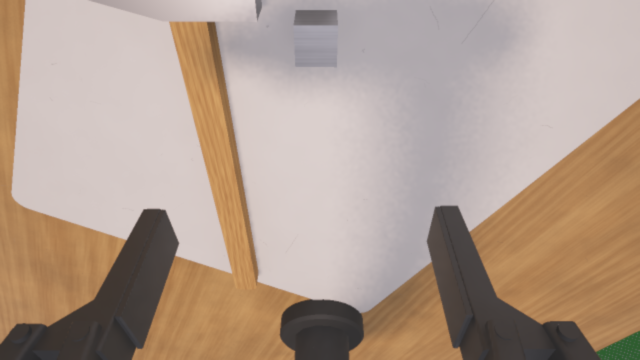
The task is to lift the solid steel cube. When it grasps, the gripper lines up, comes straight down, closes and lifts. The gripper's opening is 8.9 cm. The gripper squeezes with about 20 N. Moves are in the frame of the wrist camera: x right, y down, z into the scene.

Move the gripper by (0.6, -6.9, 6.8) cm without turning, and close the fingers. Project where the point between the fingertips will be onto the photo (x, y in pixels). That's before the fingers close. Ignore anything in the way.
(317, 76)

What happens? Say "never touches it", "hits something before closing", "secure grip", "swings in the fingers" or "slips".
never touches it

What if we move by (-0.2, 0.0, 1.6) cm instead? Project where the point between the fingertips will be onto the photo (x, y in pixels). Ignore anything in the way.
(296, 220)

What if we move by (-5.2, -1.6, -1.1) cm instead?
(134, 179)
